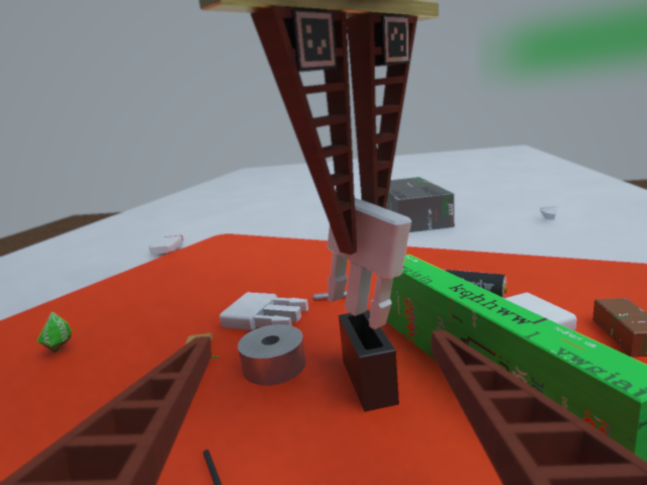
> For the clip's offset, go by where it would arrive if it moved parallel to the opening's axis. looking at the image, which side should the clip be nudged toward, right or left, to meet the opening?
right
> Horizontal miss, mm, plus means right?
-3.2 mm
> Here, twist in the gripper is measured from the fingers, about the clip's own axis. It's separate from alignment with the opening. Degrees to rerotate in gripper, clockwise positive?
-5°
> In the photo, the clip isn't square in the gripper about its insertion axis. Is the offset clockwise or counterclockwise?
Clockwise
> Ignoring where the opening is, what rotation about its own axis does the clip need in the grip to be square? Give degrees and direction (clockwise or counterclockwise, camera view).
5° counterclockwise
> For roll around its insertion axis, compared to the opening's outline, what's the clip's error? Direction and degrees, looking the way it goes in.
Counterclockwise 31°
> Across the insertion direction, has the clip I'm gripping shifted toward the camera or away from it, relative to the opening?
It has shifted toward the camera.
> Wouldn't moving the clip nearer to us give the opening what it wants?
No
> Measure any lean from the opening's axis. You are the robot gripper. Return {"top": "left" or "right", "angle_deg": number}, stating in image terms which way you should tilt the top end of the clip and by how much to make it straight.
{"top": "left", "angle_deg": 11}
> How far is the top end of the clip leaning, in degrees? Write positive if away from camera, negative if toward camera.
-5°
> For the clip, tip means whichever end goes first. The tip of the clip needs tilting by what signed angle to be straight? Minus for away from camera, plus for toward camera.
+5°
